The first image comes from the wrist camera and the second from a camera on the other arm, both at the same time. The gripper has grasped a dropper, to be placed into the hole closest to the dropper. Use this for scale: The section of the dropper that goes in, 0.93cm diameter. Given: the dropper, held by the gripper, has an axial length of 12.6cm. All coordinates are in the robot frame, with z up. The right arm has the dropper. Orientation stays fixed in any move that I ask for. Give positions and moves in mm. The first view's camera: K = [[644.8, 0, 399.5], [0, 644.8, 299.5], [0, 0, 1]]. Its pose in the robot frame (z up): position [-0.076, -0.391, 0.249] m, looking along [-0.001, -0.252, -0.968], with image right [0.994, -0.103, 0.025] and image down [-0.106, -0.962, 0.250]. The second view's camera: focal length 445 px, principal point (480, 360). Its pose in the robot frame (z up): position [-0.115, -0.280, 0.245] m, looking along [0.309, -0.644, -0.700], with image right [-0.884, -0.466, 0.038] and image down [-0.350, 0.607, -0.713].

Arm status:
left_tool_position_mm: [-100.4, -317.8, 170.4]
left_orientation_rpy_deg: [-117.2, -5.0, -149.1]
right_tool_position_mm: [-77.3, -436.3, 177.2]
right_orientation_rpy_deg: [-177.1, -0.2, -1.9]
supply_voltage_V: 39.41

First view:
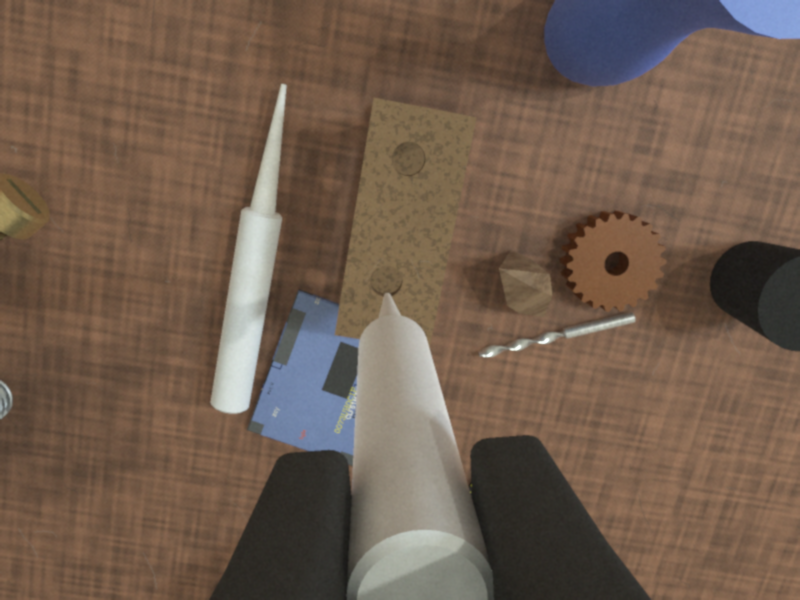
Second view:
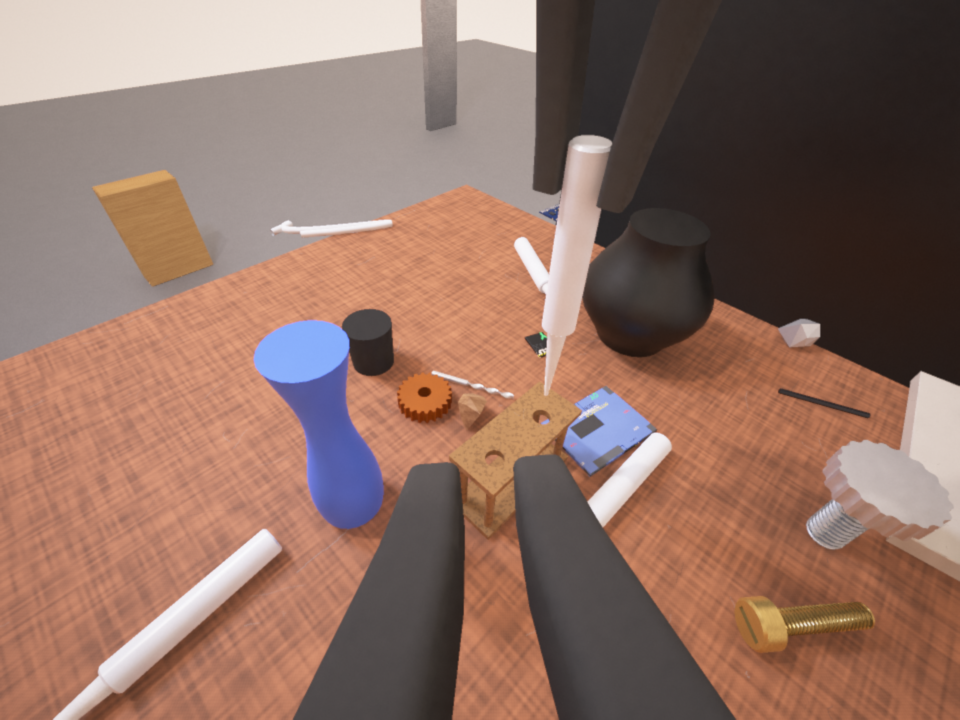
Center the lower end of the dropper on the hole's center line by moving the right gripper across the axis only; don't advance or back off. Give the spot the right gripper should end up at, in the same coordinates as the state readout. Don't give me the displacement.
[-77.5, -436.2, 177.2]
